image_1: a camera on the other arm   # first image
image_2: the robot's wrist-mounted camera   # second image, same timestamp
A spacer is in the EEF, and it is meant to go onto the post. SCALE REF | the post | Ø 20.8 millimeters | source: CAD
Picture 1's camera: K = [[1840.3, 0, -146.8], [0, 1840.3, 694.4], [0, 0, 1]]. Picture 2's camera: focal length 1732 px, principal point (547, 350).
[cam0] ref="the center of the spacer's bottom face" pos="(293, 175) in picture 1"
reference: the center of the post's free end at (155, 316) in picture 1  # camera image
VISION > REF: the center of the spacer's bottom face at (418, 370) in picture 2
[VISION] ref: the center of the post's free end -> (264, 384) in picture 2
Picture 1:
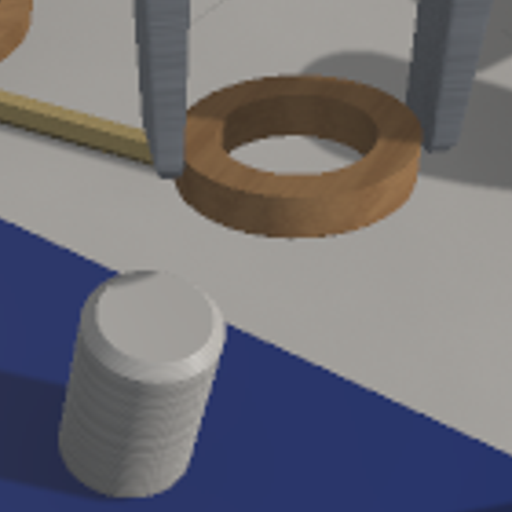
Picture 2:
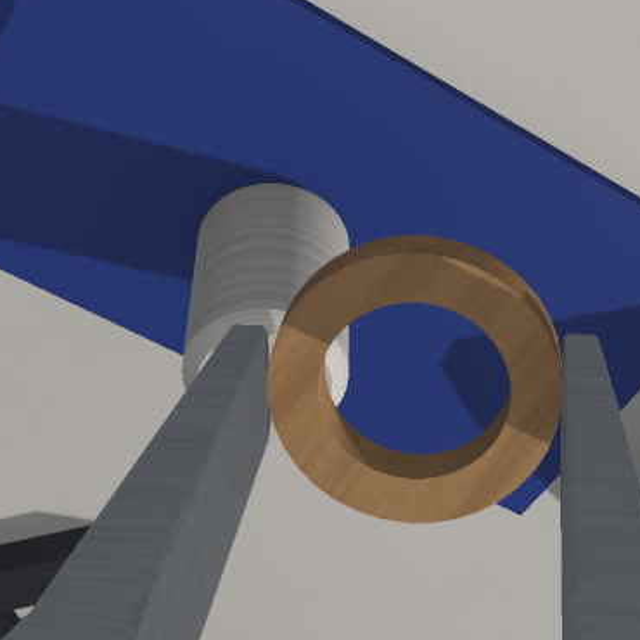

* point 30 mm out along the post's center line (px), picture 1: (191, 161)
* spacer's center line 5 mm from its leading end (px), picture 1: (296, 142)
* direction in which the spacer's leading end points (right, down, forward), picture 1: [0.09, 0.70, 0.71]
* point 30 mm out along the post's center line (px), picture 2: (253, 555)
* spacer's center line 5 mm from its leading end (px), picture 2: (415, 387)
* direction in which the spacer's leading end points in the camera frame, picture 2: [0.00, -0.38, 0.92]
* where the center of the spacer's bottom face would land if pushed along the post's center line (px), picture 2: (415, 298)
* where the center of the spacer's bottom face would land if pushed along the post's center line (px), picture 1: (272, 244)
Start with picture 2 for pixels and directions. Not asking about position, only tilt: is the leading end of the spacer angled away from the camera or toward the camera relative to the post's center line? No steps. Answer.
away
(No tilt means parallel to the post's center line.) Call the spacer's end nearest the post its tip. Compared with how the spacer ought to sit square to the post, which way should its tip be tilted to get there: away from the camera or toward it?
Toward it
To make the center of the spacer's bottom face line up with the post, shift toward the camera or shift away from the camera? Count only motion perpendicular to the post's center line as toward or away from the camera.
away
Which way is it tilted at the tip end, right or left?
right
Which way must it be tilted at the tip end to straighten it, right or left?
left
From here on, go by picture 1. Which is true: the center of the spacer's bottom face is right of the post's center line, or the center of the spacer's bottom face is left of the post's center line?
right
